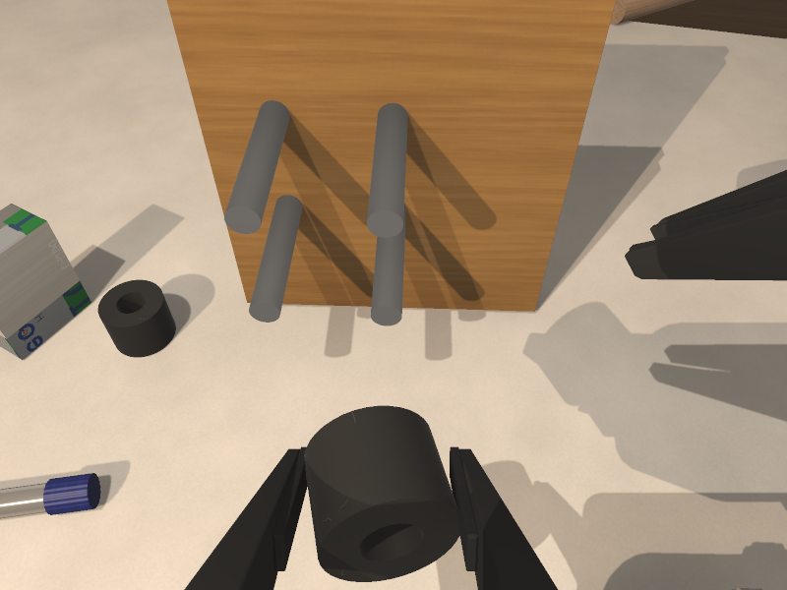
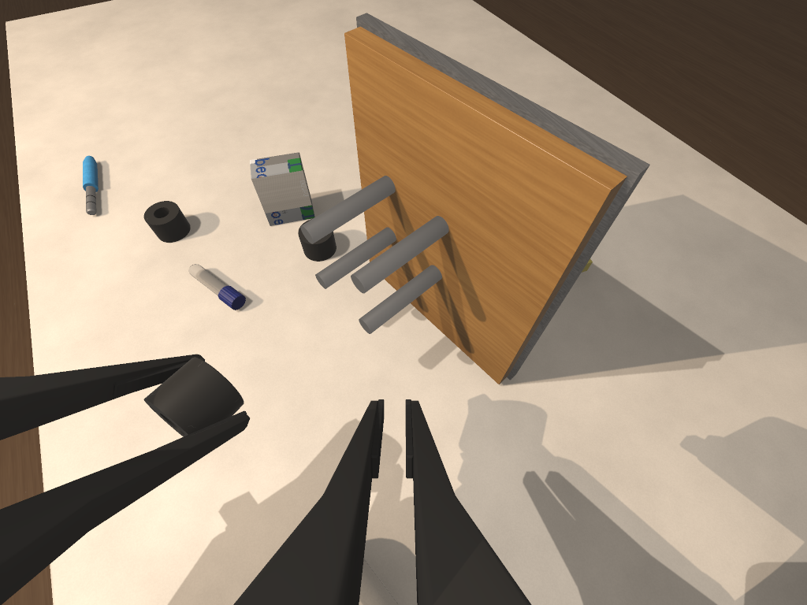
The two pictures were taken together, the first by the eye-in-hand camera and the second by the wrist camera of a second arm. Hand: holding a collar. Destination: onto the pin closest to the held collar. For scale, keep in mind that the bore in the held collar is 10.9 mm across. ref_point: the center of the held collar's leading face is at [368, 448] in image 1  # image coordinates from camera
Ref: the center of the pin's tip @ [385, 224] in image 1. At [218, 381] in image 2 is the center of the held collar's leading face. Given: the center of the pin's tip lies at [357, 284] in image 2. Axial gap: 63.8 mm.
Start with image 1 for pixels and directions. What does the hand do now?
Swing the collar's rear end 15° to the left and 10° further from the camera, pivoting on its leading end. Move the collar 1.0 mm further from the camera. Then slide it straight on.
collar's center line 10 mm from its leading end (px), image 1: [379, 494]
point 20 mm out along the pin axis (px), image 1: [380, 281]
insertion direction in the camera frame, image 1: [0.04, -0.75, 0.67]
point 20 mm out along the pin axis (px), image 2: [318, 311]
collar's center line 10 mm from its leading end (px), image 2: [195, 402]
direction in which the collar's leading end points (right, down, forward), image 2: [0.53, -0.62, 0.58]
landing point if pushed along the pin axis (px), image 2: [357, 282]
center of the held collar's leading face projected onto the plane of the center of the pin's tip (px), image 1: [385, 221]
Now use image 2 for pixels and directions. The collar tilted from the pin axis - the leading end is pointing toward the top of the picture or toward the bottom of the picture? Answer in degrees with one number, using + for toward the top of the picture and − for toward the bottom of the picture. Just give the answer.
+8
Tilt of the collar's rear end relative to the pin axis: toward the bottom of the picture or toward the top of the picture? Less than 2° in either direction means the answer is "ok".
down
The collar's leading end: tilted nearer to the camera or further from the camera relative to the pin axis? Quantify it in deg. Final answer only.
16° further
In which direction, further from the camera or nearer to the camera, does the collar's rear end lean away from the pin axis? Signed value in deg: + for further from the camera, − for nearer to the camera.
-16
